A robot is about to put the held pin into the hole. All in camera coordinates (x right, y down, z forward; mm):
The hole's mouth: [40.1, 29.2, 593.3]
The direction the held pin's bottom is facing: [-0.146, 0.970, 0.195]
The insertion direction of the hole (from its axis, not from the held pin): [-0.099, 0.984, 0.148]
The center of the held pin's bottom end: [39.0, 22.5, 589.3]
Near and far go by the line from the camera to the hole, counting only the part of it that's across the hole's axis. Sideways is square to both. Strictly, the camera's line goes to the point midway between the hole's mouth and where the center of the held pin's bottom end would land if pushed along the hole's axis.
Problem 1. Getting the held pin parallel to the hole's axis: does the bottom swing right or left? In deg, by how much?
right, 3°
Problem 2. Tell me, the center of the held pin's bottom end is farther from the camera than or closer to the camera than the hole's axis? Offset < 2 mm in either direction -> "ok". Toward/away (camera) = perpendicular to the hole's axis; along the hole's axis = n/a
closer
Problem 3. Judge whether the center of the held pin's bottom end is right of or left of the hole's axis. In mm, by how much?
left, 1.5 mm
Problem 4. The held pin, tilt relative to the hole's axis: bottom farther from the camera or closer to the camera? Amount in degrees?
farther, 2°
